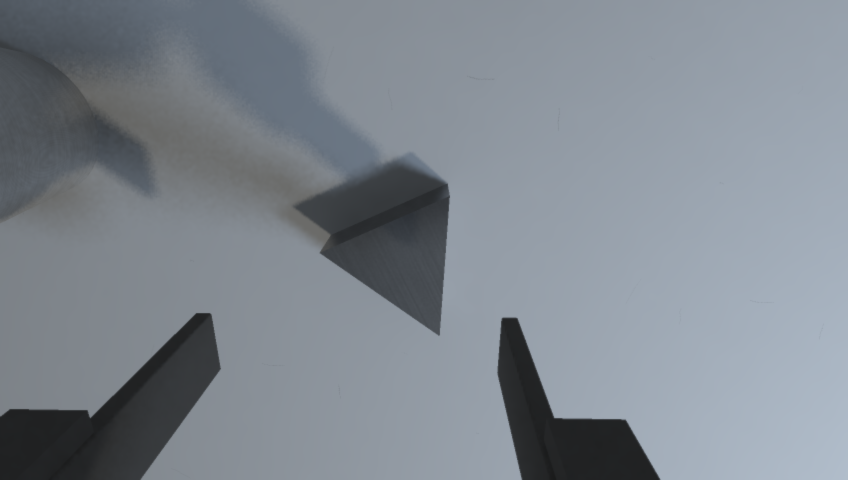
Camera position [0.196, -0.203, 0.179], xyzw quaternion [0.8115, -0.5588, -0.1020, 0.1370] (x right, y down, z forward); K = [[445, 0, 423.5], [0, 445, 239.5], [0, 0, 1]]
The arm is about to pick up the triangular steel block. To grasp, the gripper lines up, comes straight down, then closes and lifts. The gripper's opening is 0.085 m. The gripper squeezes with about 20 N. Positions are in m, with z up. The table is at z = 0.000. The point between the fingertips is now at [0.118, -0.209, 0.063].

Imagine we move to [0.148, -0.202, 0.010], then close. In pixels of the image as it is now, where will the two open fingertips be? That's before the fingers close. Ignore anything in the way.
[276, 200] and [492, 202]

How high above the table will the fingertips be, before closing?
0.010 m

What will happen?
It slips out of the fingers as they lift.

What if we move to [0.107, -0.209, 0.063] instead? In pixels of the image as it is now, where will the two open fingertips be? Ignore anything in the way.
[210, 368] and [484, 373]

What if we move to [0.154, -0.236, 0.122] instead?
[266, 411] and [797, 420]

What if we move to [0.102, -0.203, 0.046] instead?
[214, 345] and [457, 349]
